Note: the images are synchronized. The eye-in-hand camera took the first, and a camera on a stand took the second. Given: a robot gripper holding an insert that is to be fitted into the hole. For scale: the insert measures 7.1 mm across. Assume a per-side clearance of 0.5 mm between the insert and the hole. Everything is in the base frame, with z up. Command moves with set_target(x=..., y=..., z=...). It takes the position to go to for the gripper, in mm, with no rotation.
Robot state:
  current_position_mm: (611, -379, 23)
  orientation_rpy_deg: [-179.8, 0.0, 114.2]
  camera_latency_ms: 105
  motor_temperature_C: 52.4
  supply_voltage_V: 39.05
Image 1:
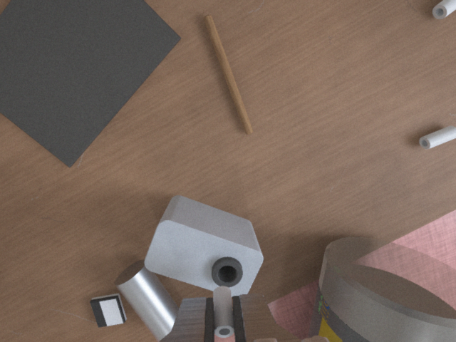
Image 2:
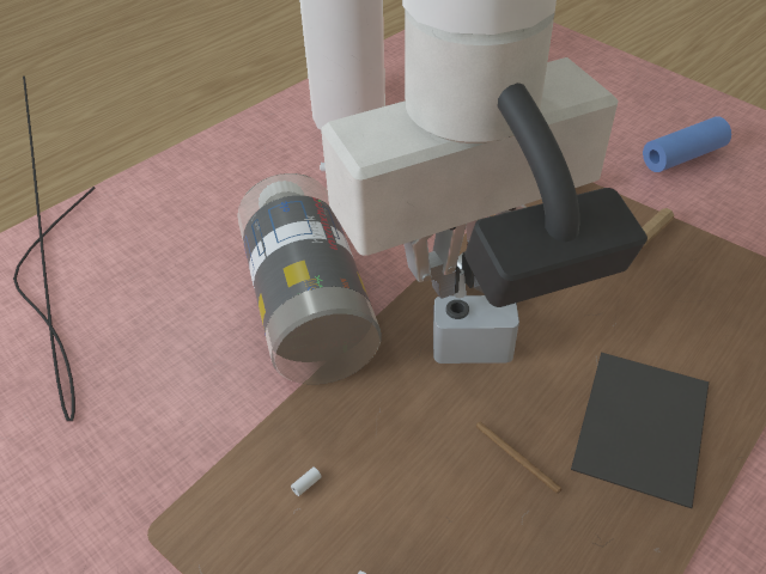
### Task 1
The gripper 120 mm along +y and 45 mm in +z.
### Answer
set_target(x=611, y=-259, z=68)
